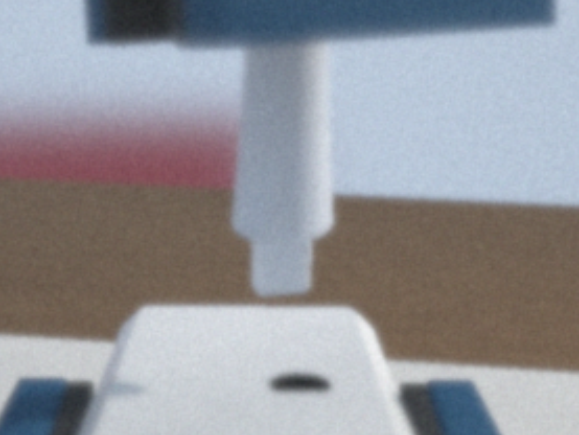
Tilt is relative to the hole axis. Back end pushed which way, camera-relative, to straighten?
Away from the camera.
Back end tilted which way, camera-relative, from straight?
Toward the camera.
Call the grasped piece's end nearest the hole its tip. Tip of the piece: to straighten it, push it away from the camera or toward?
Toward
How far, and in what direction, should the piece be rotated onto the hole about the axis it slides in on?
9 degrees clockwise
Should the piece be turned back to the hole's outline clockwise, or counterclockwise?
clockwise
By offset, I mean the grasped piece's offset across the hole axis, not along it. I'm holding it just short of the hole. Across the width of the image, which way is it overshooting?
To the left.
